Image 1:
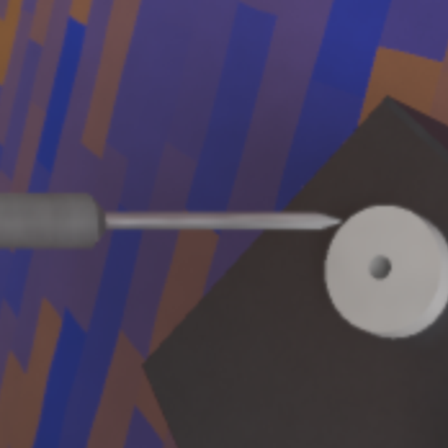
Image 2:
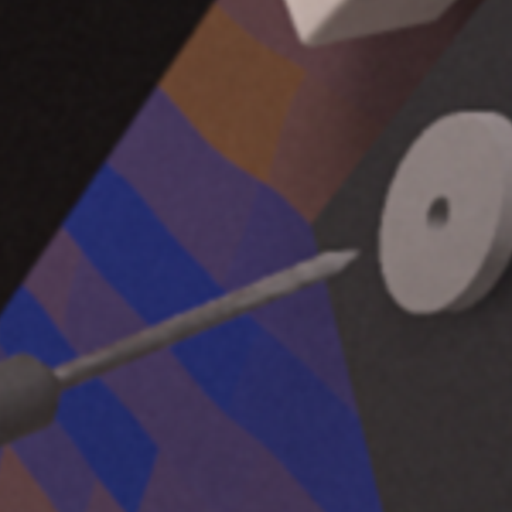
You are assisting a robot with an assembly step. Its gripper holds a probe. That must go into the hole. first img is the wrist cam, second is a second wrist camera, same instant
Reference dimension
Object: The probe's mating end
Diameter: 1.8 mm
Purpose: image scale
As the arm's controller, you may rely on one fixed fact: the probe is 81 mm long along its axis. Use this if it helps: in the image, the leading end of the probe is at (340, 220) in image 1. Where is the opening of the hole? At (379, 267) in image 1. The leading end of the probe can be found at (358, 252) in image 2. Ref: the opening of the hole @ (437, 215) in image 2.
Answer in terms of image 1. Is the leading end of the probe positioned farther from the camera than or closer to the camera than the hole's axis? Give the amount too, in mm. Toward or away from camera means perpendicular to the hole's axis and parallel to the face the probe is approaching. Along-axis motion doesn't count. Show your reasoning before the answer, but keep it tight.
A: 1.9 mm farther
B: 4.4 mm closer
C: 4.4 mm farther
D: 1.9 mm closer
Image 1: leading end at (340, 220), hole at (379, 267)
Image 2: leading end at (358, 252), hole at (437, 215)
Let g be the gap along the axis, d the offset away from image 1's camera, and s the offset downward in image 1
s ≈ -3.0 mm
In image 1 it looks 5.1 mm out along the axis: 0.65 g + 0.76 d + 0.02 s = 5.1
In image 2 it looks 2.7 mm across the axis (down is positive): 0.9 d + 0.43 s = 2.7
Solving: g = 2.8 mm, d = 4.4 mm
Final answer: C

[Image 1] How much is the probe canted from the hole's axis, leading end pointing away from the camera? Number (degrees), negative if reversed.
-11

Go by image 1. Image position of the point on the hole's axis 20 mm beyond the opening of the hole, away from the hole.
(241, 208)

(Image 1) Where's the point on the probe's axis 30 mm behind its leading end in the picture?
(84, 220)

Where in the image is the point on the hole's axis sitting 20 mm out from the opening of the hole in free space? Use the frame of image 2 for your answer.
(166, 216)

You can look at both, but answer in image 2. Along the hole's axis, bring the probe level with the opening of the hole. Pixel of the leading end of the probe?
(393, 252)

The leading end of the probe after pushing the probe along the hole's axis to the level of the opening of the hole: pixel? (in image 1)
(357, 228)
